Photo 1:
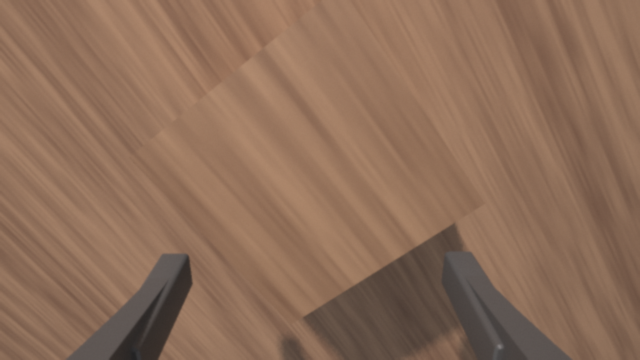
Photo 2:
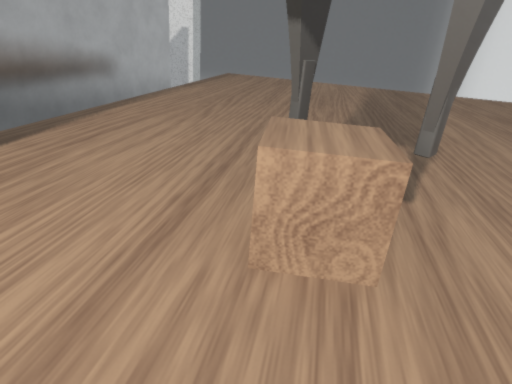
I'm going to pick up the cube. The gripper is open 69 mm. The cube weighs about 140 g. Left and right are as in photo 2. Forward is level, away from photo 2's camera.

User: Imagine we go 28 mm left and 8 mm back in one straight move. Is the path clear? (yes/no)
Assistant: no
